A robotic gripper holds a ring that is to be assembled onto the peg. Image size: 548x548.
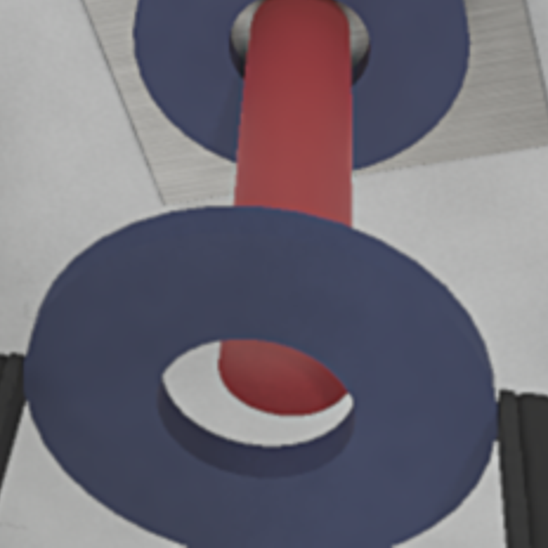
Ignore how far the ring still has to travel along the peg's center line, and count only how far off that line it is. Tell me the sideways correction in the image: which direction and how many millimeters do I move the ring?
Right, 3 mm
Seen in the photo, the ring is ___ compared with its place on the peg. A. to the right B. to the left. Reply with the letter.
B
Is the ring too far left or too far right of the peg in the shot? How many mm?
Left, 3 mm
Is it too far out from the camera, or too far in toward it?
Too far in toward the camera, 2 mm.
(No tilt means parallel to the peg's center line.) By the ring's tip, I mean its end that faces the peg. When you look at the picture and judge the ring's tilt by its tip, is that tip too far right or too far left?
The tip is too far right.
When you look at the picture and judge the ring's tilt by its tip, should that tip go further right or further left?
The tip should go further left.
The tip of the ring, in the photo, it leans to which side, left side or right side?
right
